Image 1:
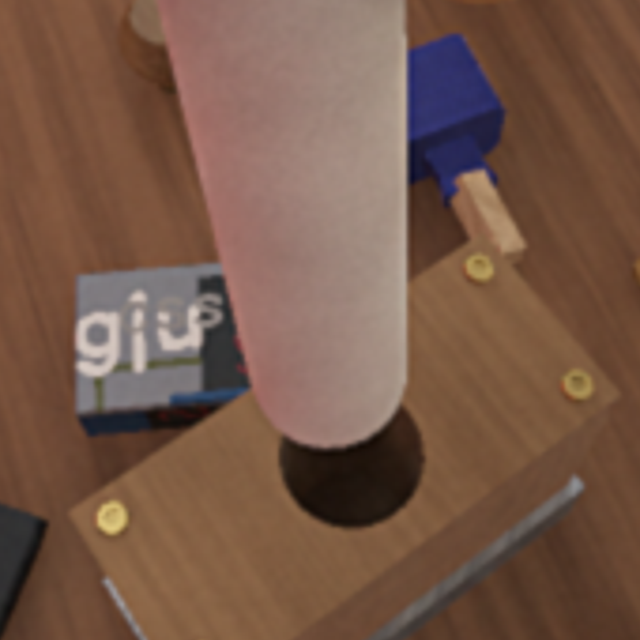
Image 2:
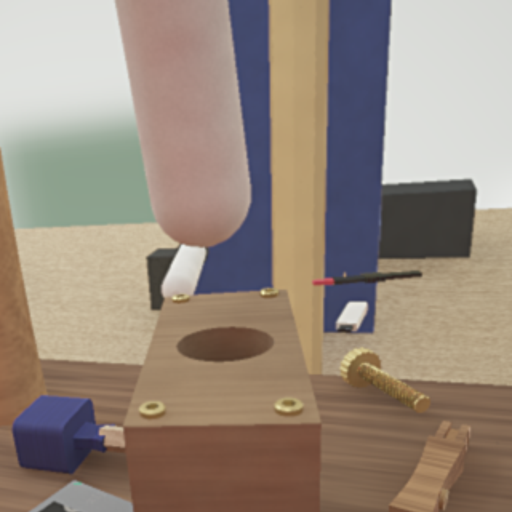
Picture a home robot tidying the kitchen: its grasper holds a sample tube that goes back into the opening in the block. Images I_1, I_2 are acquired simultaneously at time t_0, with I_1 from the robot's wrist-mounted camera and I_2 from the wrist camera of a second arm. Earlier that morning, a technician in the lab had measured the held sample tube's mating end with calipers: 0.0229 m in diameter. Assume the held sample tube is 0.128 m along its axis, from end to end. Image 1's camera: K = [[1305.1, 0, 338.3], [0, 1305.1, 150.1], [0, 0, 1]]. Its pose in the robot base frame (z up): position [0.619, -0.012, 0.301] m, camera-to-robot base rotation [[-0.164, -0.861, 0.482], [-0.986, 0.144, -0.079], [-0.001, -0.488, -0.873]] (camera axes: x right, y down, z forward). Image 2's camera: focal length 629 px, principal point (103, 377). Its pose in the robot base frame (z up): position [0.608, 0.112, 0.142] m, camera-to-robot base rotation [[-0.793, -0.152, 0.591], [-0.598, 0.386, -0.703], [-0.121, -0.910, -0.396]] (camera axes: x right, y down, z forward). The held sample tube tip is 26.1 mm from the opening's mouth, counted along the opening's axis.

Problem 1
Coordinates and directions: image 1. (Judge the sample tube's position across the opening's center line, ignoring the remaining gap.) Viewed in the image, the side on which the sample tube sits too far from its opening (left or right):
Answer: Left

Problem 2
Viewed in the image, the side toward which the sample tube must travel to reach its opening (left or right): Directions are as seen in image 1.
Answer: Right

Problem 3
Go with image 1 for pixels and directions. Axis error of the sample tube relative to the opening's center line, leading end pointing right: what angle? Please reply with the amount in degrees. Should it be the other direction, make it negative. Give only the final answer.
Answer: 3

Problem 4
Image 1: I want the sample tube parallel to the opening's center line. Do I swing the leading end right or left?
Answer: Left

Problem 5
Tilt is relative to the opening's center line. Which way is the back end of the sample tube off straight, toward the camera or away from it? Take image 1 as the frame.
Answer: Away from the camera, by 5°.

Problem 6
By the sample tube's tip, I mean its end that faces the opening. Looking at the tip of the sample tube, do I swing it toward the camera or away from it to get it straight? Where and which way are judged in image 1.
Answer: Away
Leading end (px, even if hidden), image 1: (332, 397)
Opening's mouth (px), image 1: (351, 454)
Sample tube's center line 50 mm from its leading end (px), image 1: (311, 231)
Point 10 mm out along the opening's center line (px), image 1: (352, 437)
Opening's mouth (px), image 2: (224, 343)
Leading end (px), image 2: (207, 245)
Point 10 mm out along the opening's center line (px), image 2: (222, 306)
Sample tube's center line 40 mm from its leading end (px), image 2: (179, 63)
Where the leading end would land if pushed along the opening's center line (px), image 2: (213, 346)
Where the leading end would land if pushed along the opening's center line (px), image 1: (333, 447)

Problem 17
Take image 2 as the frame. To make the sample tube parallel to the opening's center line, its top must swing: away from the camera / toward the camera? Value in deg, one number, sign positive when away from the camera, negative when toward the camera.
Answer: -1

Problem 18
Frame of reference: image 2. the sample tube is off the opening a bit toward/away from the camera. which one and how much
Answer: toward, 1.6 mm

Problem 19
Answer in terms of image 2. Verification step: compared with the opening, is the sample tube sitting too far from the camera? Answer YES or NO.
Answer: NO
